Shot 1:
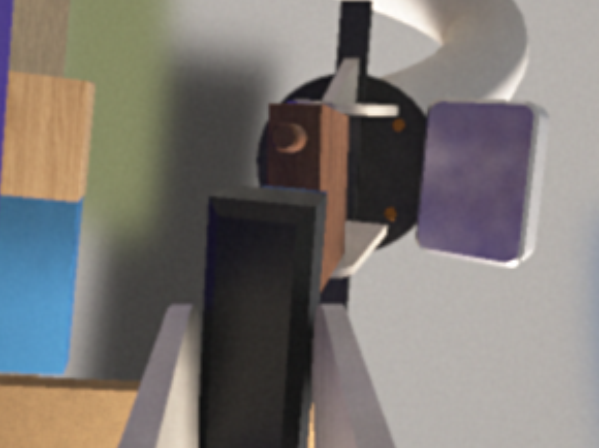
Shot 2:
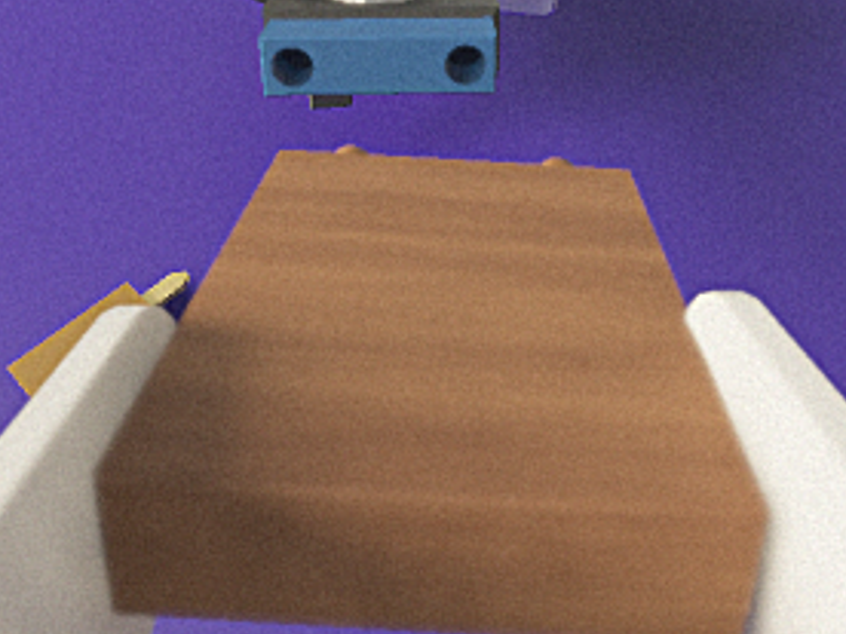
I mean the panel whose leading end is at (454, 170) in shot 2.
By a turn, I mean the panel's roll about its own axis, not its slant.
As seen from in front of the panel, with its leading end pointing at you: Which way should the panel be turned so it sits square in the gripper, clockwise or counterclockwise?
clockwise
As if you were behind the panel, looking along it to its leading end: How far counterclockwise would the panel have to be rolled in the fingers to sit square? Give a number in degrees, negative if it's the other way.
+3.3
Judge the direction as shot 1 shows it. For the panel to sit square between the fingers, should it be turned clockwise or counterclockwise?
clockwise
